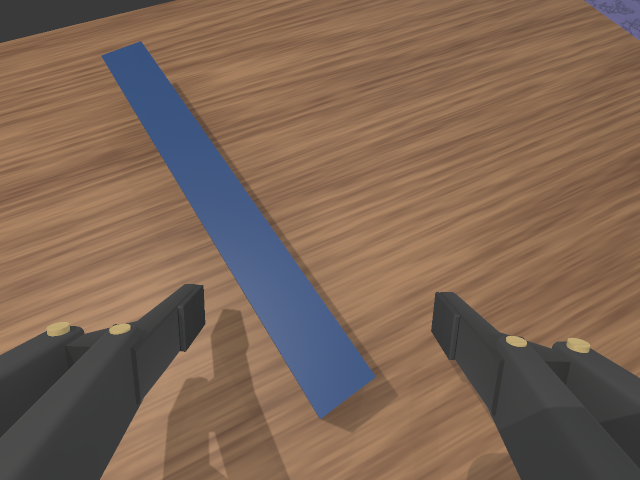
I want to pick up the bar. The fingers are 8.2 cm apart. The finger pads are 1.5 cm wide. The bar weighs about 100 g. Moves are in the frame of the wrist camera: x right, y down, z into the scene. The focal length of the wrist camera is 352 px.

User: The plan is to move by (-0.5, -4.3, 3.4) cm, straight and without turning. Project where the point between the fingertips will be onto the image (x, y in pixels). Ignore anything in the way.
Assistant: (307, 200)

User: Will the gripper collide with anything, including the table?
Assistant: Yes

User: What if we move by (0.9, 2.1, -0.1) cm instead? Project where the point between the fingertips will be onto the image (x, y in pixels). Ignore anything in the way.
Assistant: (343, 367)

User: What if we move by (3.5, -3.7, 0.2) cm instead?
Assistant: (414, 204)

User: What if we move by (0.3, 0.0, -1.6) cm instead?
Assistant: (326, 318)
